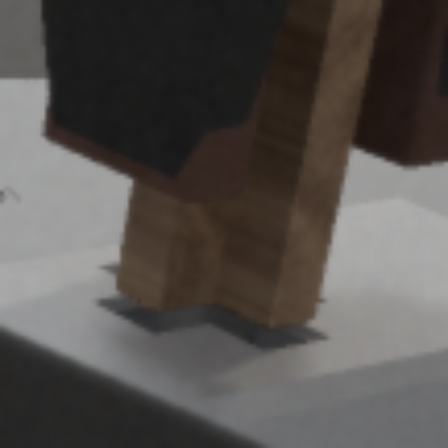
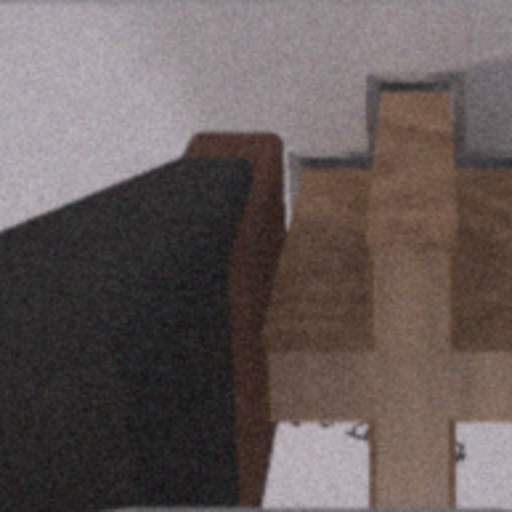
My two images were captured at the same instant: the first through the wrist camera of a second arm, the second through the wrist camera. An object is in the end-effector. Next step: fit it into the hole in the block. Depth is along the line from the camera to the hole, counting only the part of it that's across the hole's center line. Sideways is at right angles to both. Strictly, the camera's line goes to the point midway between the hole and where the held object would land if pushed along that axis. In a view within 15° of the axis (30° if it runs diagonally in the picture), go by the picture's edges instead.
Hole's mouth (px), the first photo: (210, 301)
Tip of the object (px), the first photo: (213, 290)
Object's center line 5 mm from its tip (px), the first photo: (223, 241)
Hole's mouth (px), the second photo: (416, 196)
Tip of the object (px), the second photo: (415, 199)
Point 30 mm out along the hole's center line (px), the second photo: (414, 342)
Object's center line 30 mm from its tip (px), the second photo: (412, 348)
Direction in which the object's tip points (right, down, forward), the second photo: [0.02, -0.35, 0.94]
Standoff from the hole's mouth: 1 mm
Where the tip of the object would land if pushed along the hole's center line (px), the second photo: (415, 195)
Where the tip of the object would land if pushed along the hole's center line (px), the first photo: (211, 301)
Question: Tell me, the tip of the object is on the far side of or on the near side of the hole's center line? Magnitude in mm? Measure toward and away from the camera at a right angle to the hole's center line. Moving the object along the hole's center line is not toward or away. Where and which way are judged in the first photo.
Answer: 0 mm
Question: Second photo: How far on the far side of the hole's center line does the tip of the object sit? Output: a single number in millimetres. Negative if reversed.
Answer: 0
